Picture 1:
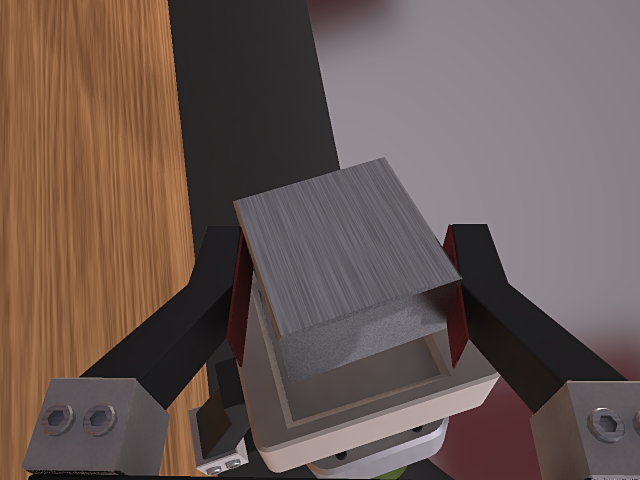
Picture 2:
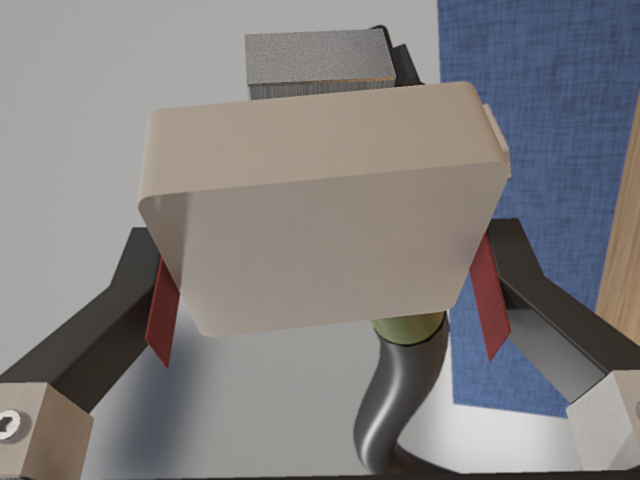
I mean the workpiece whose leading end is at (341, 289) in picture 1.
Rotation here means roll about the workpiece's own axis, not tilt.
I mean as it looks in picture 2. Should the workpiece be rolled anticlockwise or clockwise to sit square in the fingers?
Anticlockwise
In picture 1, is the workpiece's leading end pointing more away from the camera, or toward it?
Away
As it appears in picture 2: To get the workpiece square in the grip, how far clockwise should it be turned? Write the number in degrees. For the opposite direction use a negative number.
-21
